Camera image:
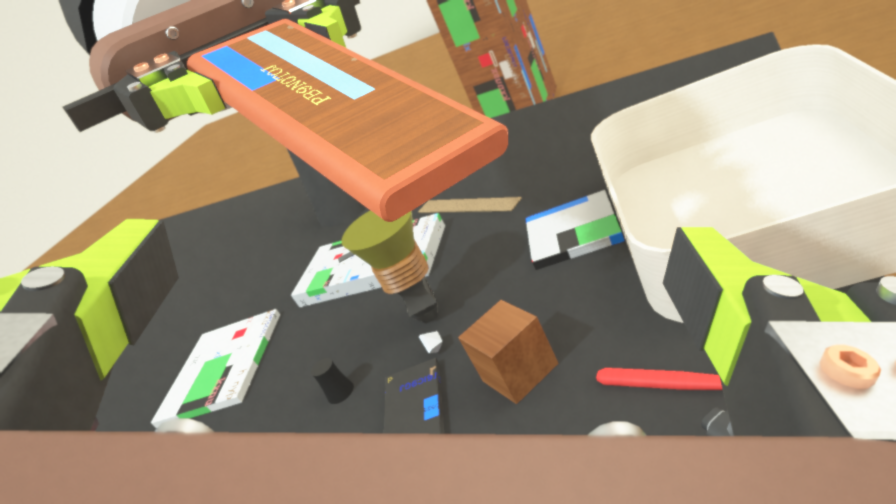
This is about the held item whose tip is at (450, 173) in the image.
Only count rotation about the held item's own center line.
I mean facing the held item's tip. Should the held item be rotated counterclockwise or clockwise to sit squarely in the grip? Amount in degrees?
Counterclockwise, 2°

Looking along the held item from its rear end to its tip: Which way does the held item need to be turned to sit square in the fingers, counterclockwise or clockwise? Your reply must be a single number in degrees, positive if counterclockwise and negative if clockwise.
-2
